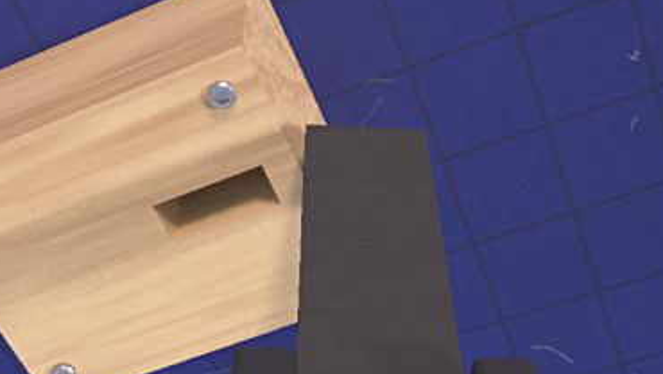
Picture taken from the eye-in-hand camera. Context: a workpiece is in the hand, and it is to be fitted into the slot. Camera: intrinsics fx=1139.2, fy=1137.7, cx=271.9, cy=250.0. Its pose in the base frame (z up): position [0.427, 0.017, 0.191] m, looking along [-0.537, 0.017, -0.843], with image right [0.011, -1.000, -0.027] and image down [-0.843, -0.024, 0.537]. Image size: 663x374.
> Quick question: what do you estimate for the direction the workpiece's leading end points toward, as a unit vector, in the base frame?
[0.01, -0.01, -1.00]
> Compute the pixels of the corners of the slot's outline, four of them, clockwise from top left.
(152, 206), (261, 164), (281, 203), (173, 243)
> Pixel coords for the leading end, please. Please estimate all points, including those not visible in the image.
(363, 143)
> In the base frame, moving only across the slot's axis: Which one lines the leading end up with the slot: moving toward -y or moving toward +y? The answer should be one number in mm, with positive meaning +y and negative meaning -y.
21.5
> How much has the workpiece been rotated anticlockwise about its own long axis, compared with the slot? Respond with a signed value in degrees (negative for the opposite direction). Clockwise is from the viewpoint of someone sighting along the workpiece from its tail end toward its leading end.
-26
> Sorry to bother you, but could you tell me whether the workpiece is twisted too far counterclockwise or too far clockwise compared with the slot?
Clockwise
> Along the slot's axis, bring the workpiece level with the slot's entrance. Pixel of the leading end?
(363, 142)
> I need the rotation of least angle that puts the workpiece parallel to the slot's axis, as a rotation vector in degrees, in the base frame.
[1, 0, 0]
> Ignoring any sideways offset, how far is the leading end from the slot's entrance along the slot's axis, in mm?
0.3 mm
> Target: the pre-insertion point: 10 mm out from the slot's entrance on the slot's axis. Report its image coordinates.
(211, 239)
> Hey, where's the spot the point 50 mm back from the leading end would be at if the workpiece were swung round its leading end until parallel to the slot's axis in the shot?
(382, 355)
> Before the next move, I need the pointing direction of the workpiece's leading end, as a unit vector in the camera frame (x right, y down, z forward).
[0.04, -0.54, 0.84]
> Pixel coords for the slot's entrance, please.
(216, 204)
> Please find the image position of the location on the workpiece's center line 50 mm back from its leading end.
(375, 358)
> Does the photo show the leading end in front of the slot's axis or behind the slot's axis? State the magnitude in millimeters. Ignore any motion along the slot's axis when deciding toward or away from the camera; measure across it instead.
In front, 11.2 mm
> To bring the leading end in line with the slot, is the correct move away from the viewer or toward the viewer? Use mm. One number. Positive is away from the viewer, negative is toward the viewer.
11.2
